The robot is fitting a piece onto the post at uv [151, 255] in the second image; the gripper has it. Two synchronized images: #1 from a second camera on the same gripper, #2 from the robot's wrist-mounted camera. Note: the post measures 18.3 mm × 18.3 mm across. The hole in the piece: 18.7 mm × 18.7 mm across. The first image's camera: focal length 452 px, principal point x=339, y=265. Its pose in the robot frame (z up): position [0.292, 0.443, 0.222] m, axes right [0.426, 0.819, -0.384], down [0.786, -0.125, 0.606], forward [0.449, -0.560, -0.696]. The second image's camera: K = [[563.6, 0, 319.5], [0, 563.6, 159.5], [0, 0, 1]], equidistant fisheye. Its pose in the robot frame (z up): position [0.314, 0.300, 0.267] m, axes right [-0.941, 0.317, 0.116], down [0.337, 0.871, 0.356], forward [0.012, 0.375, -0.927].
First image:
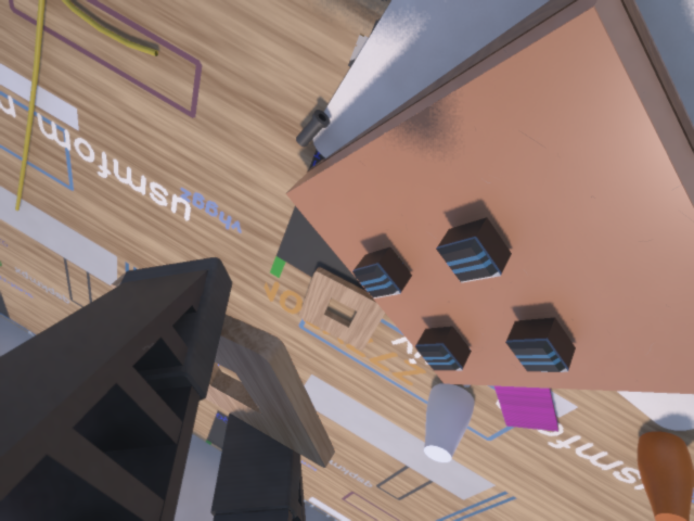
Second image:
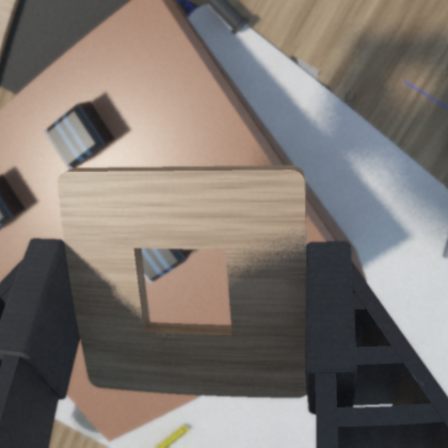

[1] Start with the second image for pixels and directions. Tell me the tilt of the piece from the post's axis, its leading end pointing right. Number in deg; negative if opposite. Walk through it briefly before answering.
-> Leading end at x=188, y=283
10 mm back along its center line: x=176, y=303
If it were straight, that would be at x=176, y=303
The difference has a component of 0.0 px left
At about 5.02 px/mm, that's 0.0 / 5.02 = 0.0 mm
Its back end leans asin(0.0 / 10) = 0° that way
So: 0

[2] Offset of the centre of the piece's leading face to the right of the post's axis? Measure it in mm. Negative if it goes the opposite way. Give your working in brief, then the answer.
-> Leading end at x=188, y=283, post at x=151, y=255
Gap along the axis ≈ 85.3 mm
Pushed straight on, it lands at x=243, y=189
Its miss has a component of 95.8 px right
Scale that way ≈ 2.68 px/mm
Offset = 95.8 / 2.68 = 35.7 mm
So: 35.7

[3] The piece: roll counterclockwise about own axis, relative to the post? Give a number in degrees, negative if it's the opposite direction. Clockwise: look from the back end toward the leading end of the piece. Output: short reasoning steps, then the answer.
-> Across its leading end, its midline runs from x=79, y=279 to x=307, y=284
Matched to the post, that would run from x=104, y=335 to x=286, y=222
So it's rolled about 33° clockwise
So: -33

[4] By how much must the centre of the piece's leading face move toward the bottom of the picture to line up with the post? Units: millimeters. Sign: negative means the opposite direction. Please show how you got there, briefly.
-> Leading end at x=188, y=283, post at x=151, y=255
Gap along the axis ≈ 85.3 mm
Pushed straight on, it lands at x=243, y=189
Its miss has a component of 68.3 px toward the top of the picture
Scale that way ≈ 2.65 px/mm
Offset = 68.3 / 2.65 = 25.8 mm
So: 25.8

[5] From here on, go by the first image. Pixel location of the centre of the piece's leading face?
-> x=234, y=364

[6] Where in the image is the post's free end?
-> x=465, y=265

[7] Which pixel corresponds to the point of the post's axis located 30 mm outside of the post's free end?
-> x=431, y=324

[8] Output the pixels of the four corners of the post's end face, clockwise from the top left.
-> x=440, y=255, x=470, y=247, x=491, y=276, x=460, y=282

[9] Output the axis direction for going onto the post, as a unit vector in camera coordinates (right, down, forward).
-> [0.53, -0.66, 0.54]

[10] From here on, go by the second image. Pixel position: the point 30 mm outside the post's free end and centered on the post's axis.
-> x=126, y=286

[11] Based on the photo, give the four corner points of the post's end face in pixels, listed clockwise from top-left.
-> x=126, y=249, x=154, y=230, x=177, y=261, x=149, y=279

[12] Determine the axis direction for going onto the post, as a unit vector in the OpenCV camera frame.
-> [0.01, -0.18, 0.98]

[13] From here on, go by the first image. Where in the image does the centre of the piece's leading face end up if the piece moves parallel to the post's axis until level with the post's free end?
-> x=394, y=173

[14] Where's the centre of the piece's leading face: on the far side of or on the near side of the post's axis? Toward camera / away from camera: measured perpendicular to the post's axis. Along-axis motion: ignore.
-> near side

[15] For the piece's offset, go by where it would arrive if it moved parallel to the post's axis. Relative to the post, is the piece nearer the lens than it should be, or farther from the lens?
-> Nearer
